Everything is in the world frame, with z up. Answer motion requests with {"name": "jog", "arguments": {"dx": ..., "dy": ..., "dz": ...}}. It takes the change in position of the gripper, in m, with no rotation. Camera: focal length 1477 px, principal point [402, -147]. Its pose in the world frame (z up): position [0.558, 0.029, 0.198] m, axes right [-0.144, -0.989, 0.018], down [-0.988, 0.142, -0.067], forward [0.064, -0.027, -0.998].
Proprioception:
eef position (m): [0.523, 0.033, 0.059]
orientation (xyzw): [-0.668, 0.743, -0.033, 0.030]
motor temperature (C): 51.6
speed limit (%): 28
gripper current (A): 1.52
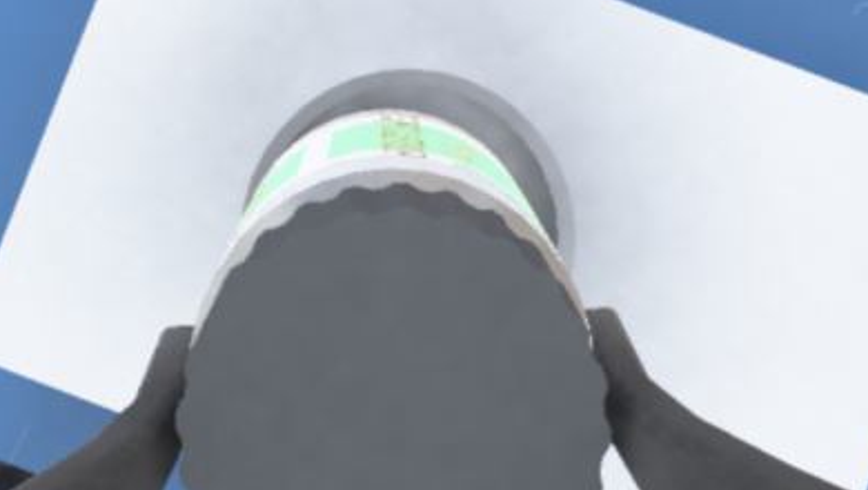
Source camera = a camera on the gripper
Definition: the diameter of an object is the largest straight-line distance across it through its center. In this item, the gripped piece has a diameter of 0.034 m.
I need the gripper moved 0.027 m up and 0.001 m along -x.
{"name": "jog", "arguments": {"dx": -0.001, "dy": 0.000, "dz": 0.027}}
